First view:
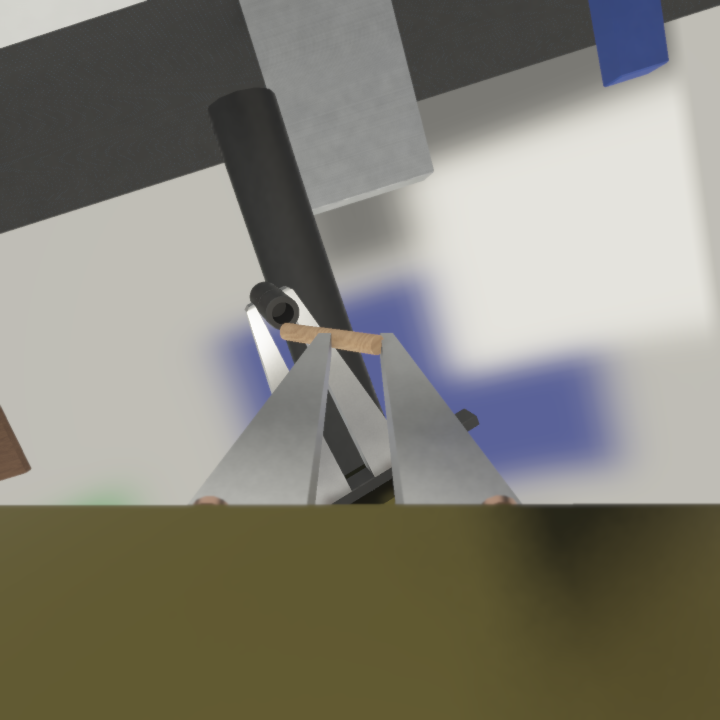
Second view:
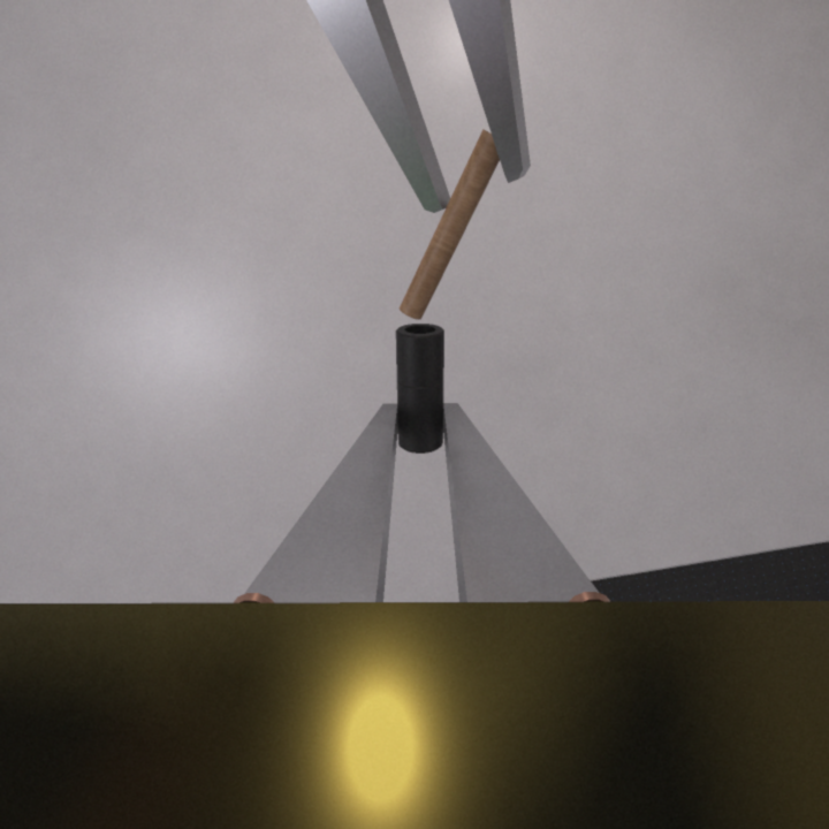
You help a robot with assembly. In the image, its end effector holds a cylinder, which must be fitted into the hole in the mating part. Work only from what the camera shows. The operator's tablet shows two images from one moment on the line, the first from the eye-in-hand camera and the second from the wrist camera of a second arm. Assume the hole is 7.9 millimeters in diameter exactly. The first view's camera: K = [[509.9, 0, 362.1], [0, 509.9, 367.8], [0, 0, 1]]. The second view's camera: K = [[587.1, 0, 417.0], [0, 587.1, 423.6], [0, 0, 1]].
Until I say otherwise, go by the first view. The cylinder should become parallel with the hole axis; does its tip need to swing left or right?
Right

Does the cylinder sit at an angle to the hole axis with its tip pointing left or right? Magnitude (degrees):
25 degrees left

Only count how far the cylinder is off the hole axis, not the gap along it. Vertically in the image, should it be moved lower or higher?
Higher

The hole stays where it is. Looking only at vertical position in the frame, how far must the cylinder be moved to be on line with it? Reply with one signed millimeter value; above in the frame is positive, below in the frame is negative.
+5 mm

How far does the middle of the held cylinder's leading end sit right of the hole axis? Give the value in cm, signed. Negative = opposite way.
0.0

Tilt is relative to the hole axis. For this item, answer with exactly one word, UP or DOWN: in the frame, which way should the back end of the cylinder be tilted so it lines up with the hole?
DOWN

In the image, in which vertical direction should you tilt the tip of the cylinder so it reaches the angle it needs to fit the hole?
Up
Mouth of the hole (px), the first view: (283, 313)
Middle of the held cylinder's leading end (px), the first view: (286, 331)
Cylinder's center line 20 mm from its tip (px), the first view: (326, 337)
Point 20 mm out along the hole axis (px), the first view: (297, 326)
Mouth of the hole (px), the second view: (420, 329)
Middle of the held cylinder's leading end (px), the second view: (410, 313)
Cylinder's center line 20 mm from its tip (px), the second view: (447, 235)
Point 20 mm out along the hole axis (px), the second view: (419, 246)
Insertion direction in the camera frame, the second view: [0.01, 0.91, 0.42]
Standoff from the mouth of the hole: 0.5 cm
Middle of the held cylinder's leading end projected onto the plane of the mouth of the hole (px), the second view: (410, 334)
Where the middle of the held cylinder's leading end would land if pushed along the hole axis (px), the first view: (283, 327)
